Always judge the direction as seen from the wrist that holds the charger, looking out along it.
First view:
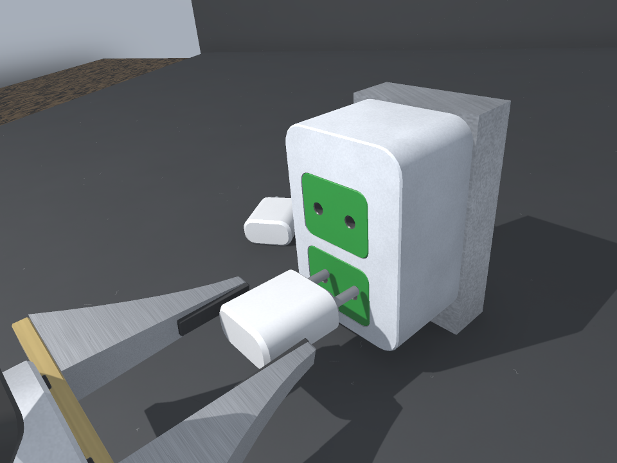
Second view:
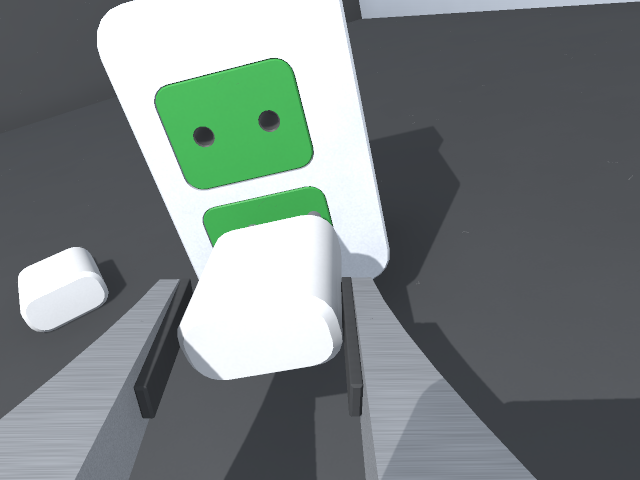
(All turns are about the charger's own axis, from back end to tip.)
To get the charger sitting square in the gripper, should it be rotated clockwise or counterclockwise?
clockwise

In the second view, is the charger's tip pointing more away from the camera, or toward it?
away
